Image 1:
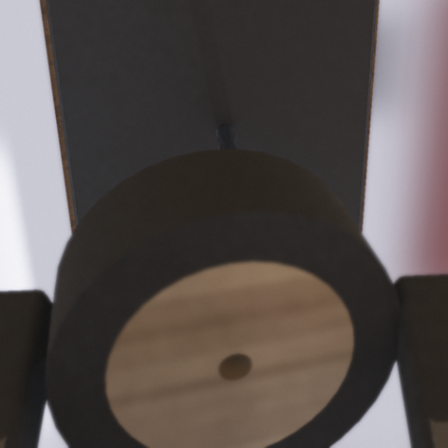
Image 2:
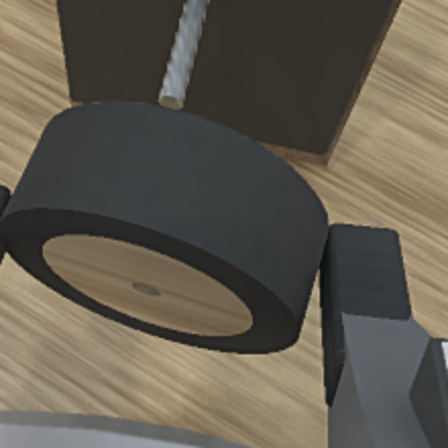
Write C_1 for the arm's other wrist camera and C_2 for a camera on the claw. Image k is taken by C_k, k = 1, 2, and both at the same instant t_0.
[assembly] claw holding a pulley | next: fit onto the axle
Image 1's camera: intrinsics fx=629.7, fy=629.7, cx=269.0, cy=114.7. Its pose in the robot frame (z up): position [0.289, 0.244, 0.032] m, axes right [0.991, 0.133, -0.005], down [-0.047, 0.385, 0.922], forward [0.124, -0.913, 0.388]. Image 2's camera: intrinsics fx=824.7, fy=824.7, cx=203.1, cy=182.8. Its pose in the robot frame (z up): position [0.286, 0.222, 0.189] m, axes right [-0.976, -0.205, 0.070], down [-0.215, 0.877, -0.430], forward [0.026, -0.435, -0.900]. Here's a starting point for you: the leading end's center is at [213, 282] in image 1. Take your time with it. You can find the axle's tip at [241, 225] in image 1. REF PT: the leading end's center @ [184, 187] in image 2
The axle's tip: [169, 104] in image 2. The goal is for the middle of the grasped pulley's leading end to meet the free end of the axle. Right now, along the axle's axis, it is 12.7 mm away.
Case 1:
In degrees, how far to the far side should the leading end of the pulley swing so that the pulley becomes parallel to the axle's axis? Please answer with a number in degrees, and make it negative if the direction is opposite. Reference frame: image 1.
1
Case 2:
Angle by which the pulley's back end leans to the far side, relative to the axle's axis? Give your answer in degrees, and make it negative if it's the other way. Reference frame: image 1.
1
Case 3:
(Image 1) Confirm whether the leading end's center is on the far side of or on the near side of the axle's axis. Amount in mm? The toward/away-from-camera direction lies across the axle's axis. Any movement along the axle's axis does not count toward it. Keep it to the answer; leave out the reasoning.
0 mm
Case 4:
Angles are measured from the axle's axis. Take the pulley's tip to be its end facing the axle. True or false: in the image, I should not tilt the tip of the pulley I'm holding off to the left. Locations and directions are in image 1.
True
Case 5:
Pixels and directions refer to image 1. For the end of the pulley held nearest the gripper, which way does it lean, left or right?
right
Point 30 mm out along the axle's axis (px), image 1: [266, 372]
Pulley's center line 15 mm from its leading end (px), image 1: [234, 363]
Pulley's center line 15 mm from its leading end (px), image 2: [147, 285]
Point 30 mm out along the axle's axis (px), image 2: [118, 299]
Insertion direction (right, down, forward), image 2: [0.20, -0.88, 0.43]
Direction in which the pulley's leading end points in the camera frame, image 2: [0.31, -0.84, 0.44]
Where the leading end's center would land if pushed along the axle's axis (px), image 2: [203, 110]
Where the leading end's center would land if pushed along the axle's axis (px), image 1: [209, 230]
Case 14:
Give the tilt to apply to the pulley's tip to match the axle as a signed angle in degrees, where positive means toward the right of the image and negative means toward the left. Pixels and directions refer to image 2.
-6°
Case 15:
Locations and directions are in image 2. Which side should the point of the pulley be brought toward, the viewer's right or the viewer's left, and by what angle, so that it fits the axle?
The viewer's left, 6°
